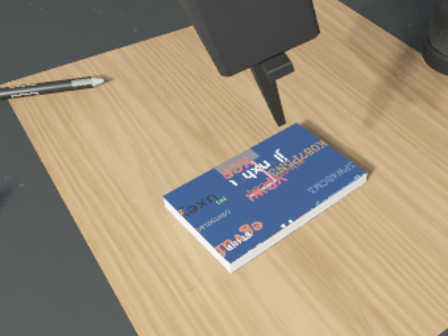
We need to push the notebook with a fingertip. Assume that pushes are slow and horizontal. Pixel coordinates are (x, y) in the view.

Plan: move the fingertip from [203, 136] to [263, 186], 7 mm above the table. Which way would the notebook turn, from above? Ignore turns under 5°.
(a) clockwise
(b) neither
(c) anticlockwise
b
